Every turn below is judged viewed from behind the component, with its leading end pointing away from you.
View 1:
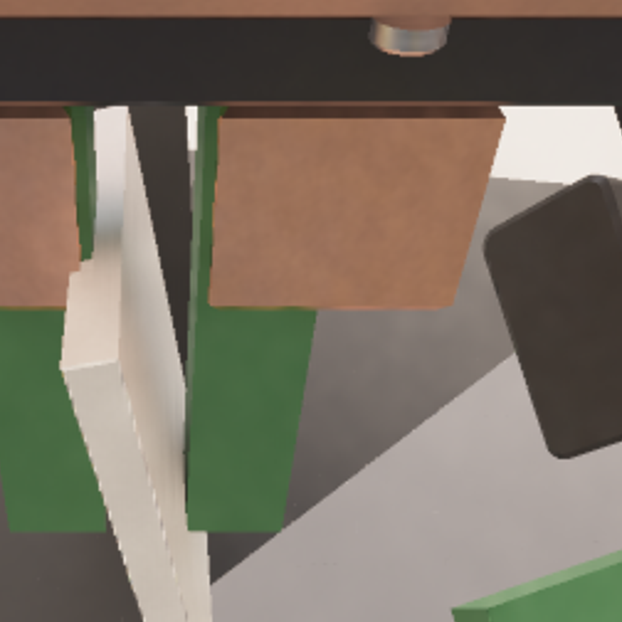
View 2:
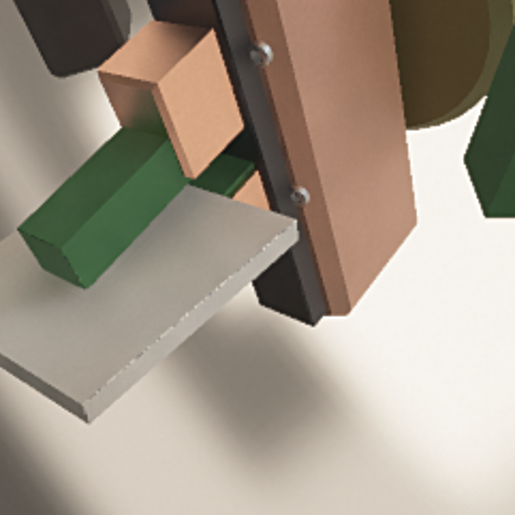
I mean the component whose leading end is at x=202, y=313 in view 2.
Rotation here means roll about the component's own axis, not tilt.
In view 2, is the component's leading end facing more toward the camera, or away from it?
Toward
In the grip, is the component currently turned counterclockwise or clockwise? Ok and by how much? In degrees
Counterclockwise, 12 degrees
